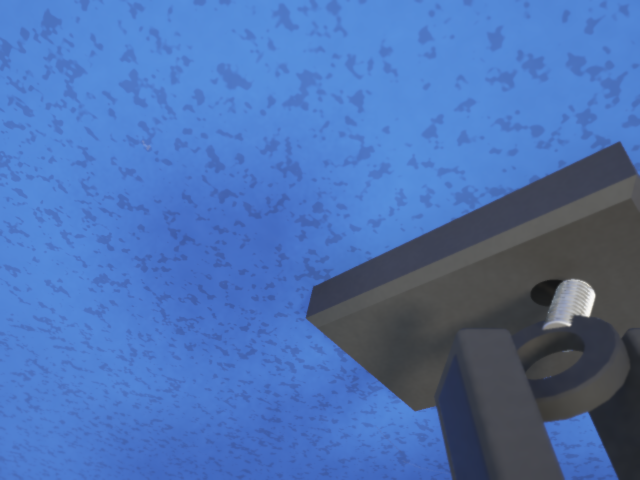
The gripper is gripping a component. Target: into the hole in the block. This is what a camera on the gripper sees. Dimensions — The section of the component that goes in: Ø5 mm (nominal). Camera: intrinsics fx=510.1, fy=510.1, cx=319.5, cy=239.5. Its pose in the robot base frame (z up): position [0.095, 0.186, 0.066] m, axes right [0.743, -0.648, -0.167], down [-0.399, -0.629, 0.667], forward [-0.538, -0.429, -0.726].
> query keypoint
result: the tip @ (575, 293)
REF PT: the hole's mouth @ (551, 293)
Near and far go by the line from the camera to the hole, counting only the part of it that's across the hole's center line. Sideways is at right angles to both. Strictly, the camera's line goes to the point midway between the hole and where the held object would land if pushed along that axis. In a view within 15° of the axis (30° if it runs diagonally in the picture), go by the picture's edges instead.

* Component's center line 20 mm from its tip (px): (543, 390)
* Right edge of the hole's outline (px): (573, 289)
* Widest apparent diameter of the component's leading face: 38 px
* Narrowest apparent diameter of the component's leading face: 28 px
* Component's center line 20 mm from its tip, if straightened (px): (610, 424)
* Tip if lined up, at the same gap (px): (554, 307)
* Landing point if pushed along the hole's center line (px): (572, 278)

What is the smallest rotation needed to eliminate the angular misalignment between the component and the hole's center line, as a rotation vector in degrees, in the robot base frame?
[20, 13, 0]

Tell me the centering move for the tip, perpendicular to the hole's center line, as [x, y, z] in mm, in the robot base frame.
[-3.7, -1.5, 0.0]

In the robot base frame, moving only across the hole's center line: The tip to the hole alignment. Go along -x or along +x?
-x

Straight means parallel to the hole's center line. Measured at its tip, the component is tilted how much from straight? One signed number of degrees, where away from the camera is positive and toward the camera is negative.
+16°

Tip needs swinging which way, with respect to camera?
Toward the camera.

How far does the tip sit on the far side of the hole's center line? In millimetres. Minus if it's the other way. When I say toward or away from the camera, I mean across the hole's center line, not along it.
-2.4

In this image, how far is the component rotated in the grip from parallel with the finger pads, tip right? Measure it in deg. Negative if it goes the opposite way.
34

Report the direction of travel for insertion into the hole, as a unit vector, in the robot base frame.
[0.00, 0.00, -1.00]

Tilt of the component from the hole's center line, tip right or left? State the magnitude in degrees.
Right, 17°

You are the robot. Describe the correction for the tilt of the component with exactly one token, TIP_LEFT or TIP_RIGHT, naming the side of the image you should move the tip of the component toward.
TIP_LEFT

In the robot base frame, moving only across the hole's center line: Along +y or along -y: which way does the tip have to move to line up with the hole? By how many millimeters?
-y, 1.5 mm
